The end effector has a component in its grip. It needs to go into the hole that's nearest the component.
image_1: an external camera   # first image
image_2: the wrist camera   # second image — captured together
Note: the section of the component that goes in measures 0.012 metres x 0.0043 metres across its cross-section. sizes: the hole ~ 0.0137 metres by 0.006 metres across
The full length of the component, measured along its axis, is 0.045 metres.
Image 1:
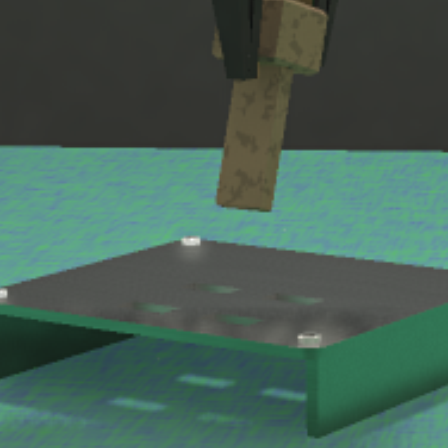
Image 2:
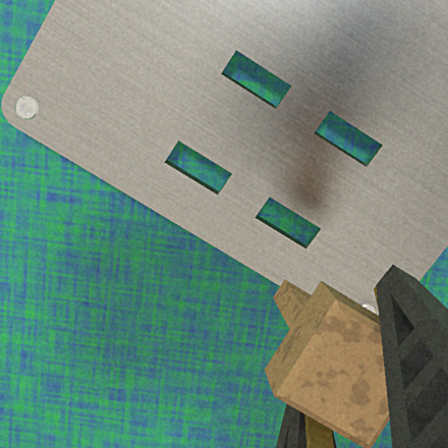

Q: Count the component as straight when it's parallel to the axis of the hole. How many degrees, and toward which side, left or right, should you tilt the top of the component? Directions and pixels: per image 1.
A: 9.8 degrees, left
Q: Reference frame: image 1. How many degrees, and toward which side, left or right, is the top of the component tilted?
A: 9.8 degrees, right
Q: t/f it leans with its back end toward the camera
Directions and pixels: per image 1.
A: false
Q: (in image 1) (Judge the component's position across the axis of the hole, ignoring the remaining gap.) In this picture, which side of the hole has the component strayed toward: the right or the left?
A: It has strayed toward the right.
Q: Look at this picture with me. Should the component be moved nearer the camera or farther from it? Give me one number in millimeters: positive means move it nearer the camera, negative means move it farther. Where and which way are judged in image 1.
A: -6.6 mm
